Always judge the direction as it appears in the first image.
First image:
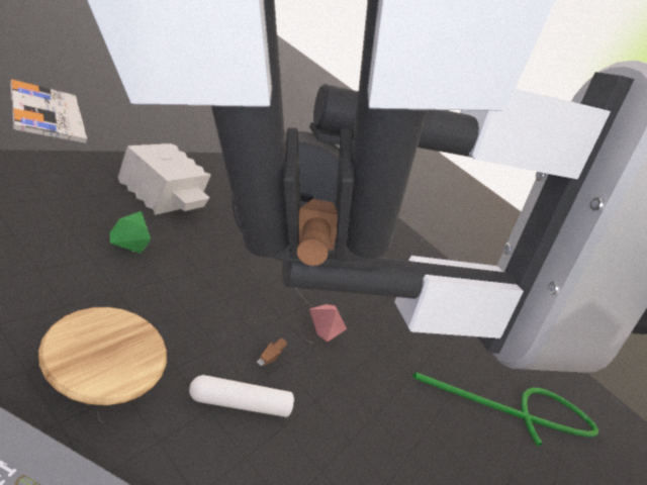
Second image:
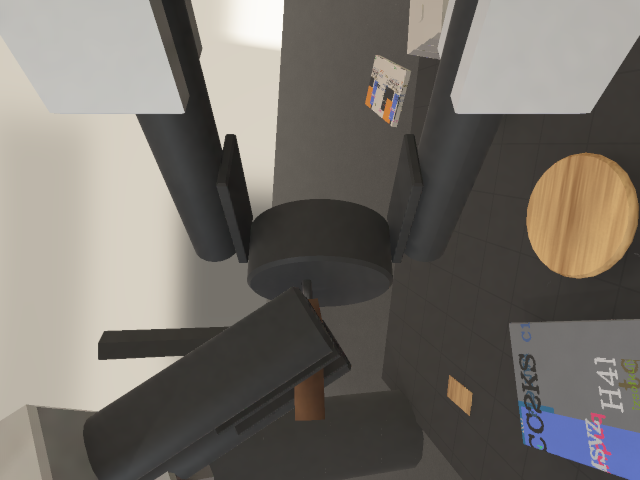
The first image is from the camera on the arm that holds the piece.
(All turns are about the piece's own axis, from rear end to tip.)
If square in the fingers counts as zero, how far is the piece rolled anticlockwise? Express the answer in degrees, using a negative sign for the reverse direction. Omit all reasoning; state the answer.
-9
